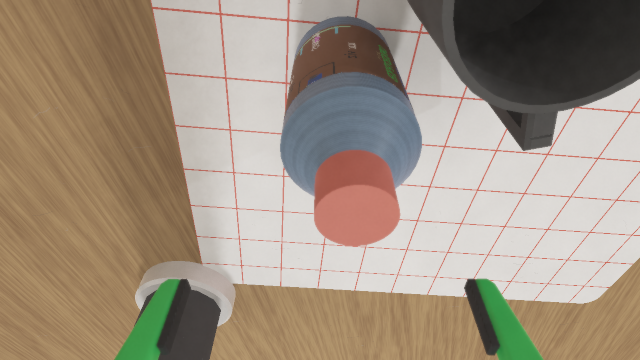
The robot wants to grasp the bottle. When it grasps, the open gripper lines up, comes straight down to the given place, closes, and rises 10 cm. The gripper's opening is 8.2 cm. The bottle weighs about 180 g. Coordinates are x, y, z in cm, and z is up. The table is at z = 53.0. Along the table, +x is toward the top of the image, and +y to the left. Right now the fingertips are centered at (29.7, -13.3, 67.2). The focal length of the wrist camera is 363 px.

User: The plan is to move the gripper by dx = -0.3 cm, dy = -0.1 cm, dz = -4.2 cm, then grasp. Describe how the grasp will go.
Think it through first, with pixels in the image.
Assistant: Open fingertips: (225, 196) and (434, 195)
Their height above the table: 10.0 cm
Way in: clear.
The fingers overlap it by 2.3 cm from their tips.
They meet a corner or a slope.
That's too steep for friction to hold.
Answer: It slips out of the fingers as they lift.

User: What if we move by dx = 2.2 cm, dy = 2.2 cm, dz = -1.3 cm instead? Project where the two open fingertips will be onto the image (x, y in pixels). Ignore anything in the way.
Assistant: (109, 200) and (393, 198)

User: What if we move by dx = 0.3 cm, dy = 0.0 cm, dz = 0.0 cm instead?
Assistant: (187, 275) and (468, 275)

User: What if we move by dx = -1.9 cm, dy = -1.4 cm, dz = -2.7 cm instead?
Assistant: (255, 252) and (466, 251)

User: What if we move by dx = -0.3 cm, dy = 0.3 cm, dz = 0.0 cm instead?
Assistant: (181, 288) and (451, 288)
